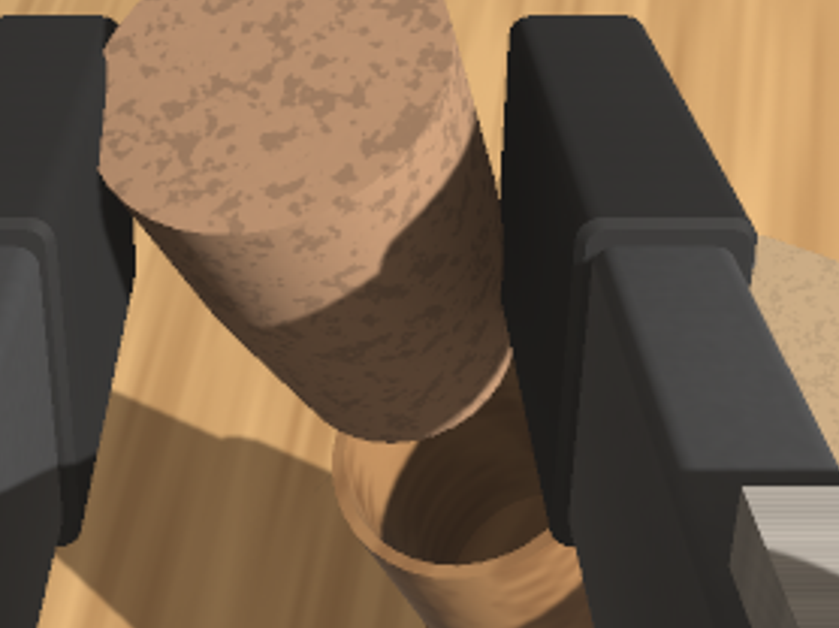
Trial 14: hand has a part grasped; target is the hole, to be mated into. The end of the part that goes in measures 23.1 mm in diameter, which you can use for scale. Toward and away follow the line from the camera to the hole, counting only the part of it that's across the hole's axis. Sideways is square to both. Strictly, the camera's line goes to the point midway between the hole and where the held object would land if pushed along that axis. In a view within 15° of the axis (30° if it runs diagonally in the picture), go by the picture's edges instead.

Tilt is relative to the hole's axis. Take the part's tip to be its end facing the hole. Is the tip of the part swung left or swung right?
It's swung left.

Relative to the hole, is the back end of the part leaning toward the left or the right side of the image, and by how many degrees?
Toward the right side, 2 degrees

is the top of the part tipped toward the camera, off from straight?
yes
